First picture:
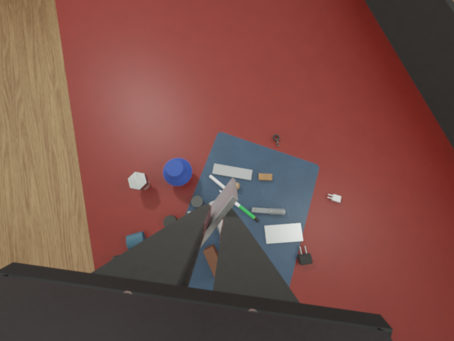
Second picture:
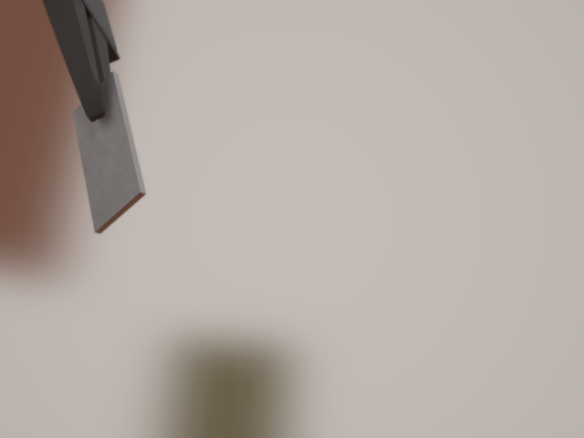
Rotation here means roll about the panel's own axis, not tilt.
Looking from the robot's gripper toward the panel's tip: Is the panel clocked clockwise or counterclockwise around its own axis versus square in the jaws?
Clockwise
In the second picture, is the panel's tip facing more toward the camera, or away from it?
Toward
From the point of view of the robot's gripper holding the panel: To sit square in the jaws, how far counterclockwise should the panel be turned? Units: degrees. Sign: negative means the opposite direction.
30
